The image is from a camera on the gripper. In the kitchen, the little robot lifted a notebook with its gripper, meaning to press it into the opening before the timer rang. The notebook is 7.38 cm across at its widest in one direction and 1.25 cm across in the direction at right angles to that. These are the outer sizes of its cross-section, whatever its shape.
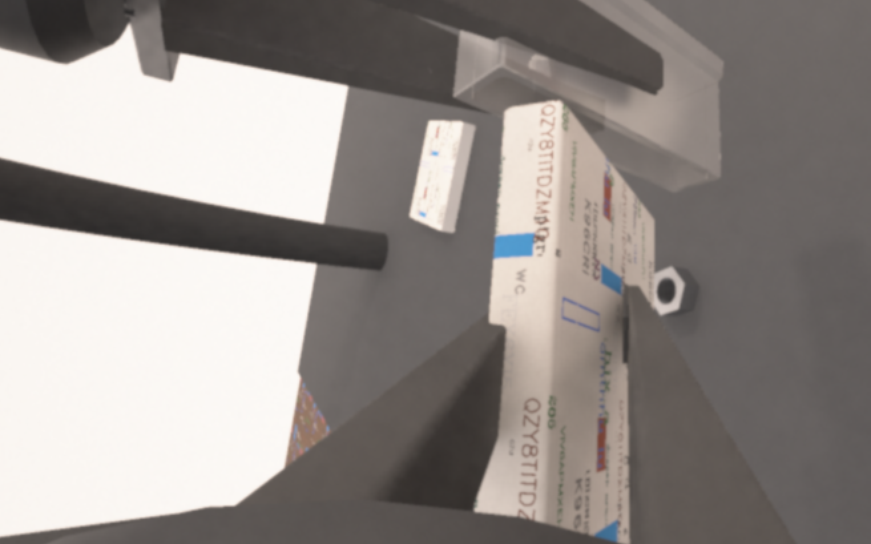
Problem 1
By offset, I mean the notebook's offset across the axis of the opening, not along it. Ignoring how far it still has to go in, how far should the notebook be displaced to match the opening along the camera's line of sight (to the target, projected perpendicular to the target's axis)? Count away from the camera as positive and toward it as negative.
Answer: +6 mm
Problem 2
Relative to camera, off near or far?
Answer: Near
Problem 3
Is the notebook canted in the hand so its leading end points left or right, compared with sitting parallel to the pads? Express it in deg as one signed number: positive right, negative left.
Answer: -0.6
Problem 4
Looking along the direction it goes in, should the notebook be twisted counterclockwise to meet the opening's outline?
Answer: Yes.
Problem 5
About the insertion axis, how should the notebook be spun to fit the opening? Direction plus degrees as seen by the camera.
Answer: CCW 26.7°
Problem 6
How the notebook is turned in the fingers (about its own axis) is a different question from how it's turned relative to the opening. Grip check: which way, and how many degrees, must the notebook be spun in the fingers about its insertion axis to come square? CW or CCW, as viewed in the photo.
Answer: CW 17.3°
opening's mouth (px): x=606, y=143
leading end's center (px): x=596, y=176
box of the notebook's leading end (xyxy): [506, 98, 652, 221]
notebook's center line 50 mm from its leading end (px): x=590, y=384
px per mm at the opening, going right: 3.8
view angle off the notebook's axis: 67.6°
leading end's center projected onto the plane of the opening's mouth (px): x=597, y=132
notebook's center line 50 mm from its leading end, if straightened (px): x=590, y=384
